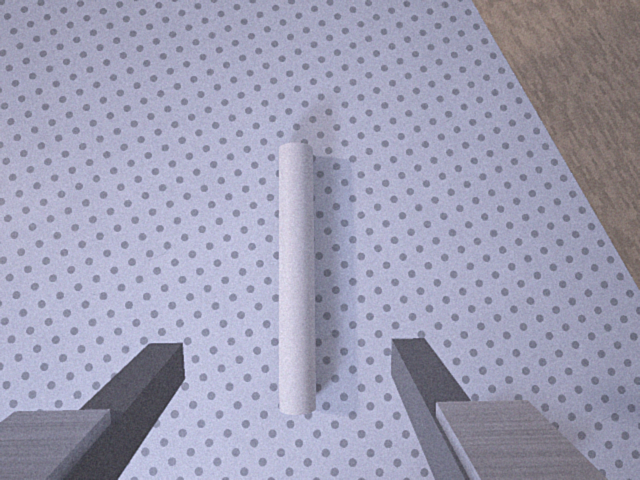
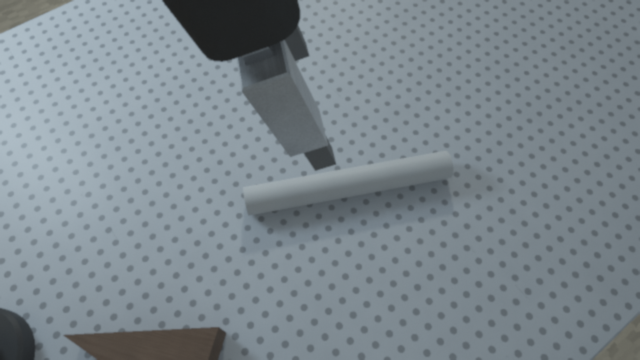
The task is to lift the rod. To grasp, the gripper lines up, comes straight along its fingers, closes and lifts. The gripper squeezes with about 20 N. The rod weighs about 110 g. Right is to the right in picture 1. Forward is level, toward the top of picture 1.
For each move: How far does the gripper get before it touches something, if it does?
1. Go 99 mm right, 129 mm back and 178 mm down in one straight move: About 169 mm
